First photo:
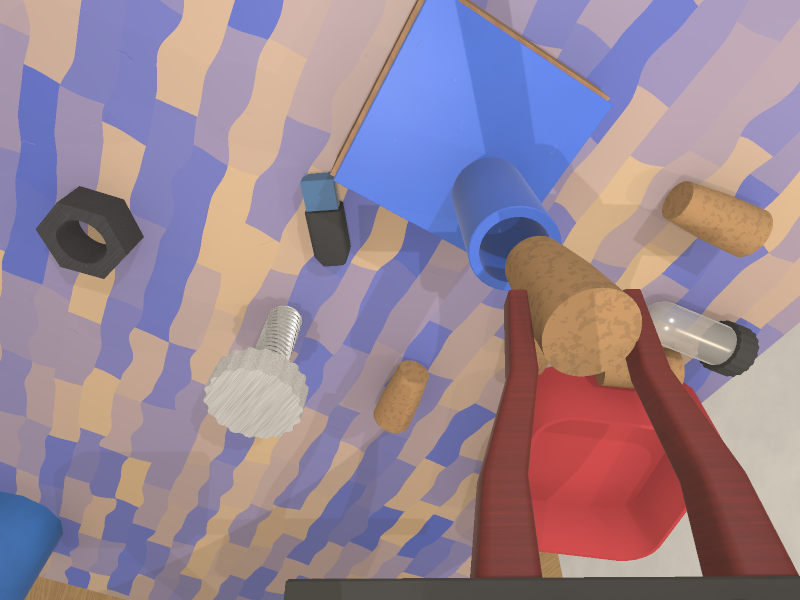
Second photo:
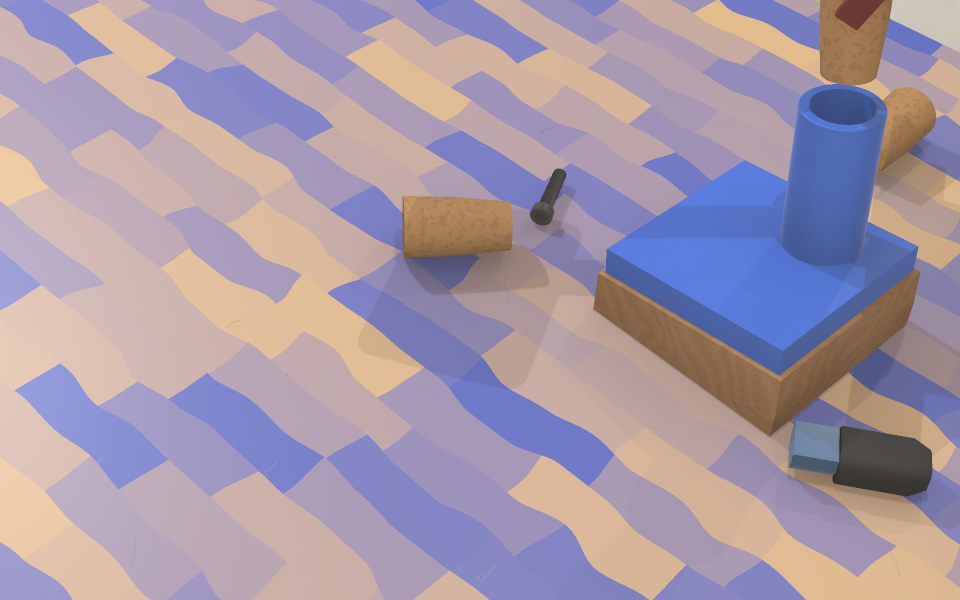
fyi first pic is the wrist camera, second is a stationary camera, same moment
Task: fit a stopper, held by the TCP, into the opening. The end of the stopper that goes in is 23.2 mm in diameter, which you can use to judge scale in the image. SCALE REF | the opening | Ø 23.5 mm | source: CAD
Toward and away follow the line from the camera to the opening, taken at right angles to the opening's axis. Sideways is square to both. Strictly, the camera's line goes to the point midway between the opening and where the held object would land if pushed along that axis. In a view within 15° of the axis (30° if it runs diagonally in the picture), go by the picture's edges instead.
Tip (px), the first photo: (535, 265)
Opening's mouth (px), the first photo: (514, 250)
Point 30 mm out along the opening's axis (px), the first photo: (535, 295)
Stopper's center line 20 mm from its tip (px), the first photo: (558, 293)
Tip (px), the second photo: (848, 73)
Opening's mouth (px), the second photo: (842, 106)
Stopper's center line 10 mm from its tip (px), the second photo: (851, 46)
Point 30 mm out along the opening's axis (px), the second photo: (855, 30)
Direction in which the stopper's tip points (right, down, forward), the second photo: [0.04, 0.83, 0.55]
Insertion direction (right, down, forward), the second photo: [0.02, 0.77, 0.63]
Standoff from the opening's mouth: 10.9 mm
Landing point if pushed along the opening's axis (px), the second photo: (843, 100)
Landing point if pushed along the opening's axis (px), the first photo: (527, 250)

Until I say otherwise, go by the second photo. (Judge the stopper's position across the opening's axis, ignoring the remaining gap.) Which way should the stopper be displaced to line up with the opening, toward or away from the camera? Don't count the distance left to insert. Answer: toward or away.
toward

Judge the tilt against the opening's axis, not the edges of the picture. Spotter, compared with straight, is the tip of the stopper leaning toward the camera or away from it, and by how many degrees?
Toward the camera, 5°

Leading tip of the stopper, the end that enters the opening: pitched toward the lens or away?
Toward the lens

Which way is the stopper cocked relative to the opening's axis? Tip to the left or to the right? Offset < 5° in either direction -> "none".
none

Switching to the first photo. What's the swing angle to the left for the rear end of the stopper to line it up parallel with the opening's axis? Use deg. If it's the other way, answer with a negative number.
6

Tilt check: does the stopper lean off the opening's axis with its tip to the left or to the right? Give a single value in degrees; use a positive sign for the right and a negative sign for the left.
-6
